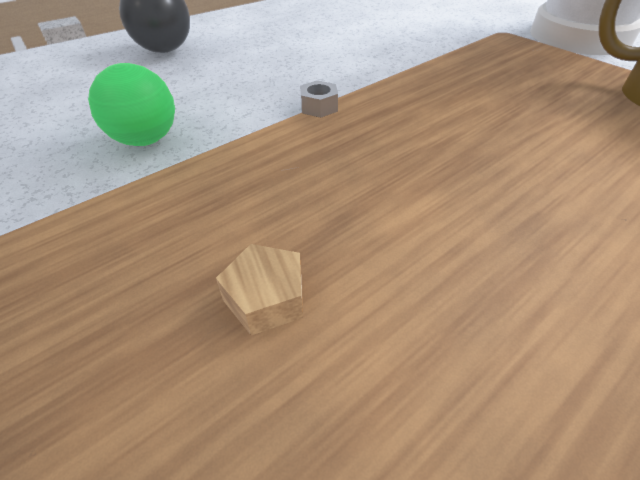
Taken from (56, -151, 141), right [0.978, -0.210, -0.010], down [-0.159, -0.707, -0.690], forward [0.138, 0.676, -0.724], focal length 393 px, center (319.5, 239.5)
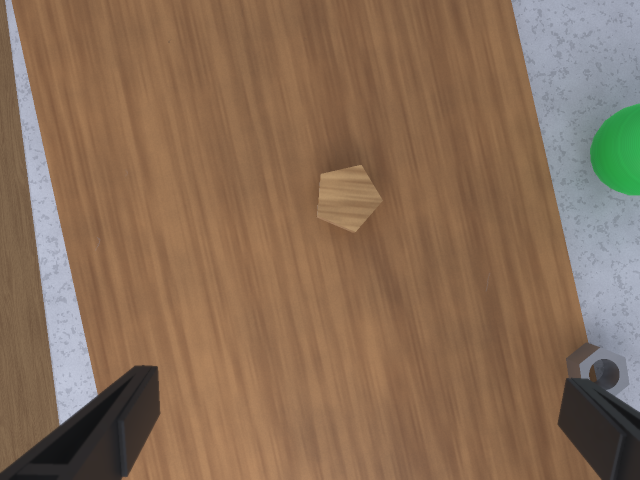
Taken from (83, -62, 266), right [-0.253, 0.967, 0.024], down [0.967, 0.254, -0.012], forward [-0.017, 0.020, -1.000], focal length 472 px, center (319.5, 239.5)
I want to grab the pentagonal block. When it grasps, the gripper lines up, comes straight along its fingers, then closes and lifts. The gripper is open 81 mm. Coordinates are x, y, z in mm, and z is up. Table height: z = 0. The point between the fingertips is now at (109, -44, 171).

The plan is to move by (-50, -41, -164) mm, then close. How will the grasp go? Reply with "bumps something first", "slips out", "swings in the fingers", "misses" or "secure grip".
bumps something first

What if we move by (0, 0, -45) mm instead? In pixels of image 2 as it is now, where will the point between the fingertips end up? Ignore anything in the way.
(345, 347)

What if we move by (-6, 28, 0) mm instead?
(504, 399)
